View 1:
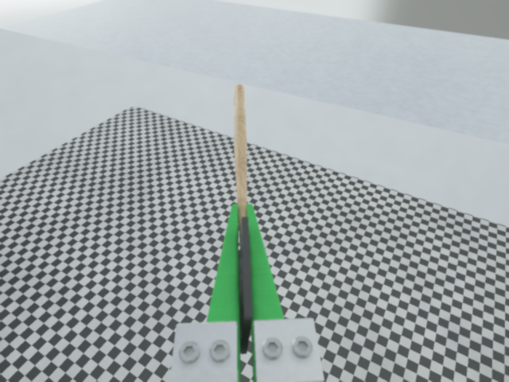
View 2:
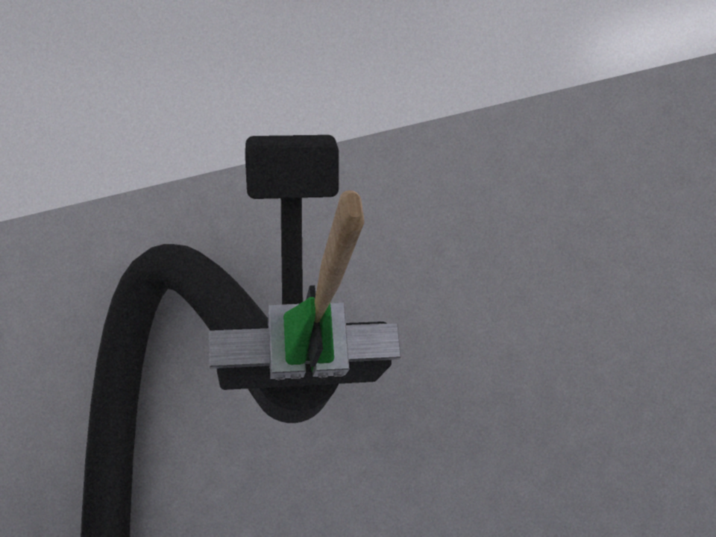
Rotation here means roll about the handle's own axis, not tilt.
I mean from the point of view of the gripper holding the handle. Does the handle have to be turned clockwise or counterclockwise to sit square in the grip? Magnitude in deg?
3.6° counterclockwise
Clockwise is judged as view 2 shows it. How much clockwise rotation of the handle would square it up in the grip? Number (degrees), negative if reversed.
+3.6
